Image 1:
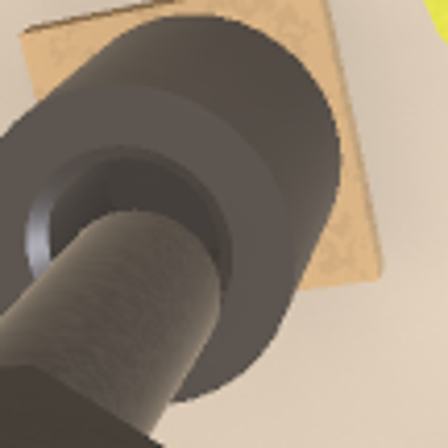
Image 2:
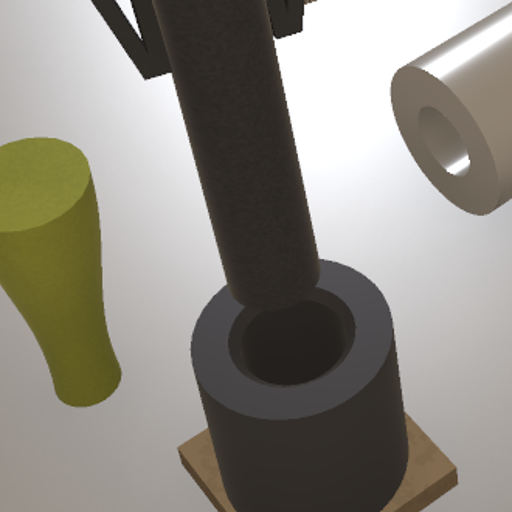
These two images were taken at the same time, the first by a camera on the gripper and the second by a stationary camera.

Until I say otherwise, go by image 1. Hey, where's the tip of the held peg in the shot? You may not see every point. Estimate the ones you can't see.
(140, 290)

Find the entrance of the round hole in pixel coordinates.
(128, 249)

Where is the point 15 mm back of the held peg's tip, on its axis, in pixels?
(97, 347)

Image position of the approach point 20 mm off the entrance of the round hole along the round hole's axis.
(72, 323)

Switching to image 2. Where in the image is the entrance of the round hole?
(292, 334)

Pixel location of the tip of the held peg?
(274, 274)

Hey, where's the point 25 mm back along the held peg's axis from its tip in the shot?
(249, 167)

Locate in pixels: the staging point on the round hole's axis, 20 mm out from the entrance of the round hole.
(276, 254)

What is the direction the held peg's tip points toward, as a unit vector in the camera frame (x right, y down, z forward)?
[0.07, 0.77, 0.63]

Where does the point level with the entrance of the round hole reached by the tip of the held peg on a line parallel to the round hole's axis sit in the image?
(282, 318)

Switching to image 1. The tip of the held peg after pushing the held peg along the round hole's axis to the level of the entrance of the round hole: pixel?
(167, 251)

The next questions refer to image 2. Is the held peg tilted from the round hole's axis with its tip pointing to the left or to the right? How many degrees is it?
1° right

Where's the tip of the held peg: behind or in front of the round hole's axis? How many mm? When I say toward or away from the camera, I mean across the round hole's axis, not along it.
3.9 mm behind

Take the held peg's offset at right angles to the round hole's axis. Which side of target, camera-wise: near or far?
Far.
